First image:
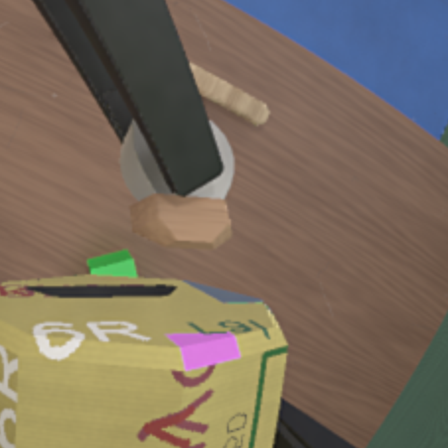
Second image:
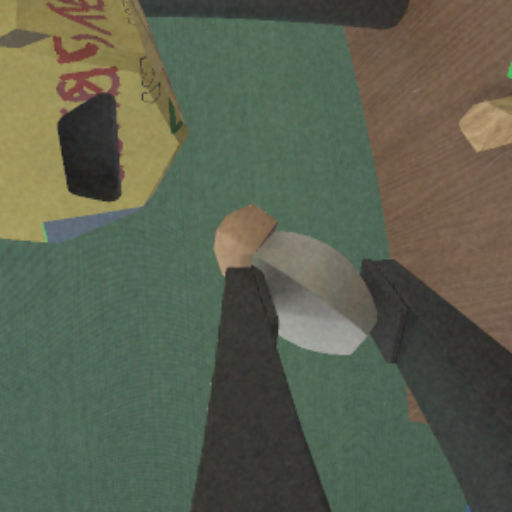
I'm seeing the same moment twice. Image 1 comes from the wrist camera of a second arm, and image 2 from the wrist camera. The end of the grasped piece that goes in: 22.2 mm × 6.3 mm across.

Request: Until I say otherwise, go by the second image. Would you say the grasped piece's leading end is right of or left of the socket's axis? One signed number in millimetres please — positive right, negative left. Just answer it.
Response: 17.5

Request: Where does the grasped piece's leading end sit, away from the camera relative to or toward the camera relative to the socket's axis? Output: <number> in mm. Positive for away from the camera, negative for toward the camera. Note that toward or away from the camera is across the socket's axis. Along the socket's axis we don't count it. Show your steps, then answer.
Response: The second image: tip at (220, 234), socket at (90, 155)
The first image: tip at (191, 245), socket at (107, 291)
Let g be the gap along the axis, d the offset away from the second image's camera, and s the offset to the right in the second image
s ≈ 17.5 mm
In the second image it looks 19.2 mm out along the axis: 0.73 g + 0.67 d - 0.09 s = 19.2
In the first image it looks 16.3 mm across the axis (right is positive): 0.9 d - 0.43 s = 16.3
Solving: g = 4.2 mm, d = 26.5 mm
=> 26.5

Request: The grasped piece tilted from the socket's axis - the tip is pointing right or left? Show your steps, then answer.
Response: Tip at (220, 234)
30 mm back along its center line: (350, 327)
If it were straight, that would be at (271, 379)
The difference has a component of 96.6 px right
At about 5.82 px/mm, that's 96.6 / 5.82 = 16.6 mm
Its back end leans asin(16.6 / 30) = 34° that way, so its tip points left
=> left

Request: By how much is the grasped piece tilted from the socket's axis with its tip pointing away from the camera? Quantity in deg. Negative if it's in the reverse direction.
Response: -9

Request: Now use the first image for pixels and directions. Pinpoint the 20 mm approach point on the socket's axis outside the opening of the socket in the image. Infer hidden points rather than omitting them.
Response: (111, 159)

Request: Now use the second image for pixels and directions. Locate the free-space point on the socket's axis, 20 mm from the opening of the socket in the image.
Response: (111, 263)

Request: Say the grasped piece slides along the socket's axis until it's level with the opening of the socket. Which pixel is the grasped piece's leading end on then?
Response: (214, 217)

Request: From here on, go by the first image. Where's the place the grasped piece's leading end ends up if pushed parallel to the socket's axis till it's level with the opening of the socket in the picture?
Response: (190, 266)

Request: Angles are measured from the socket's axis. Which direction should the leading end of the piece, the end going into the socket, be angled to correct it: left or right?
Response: left

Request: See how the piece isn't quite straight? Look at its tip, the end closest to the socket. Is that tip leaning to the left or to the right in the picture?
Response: Right
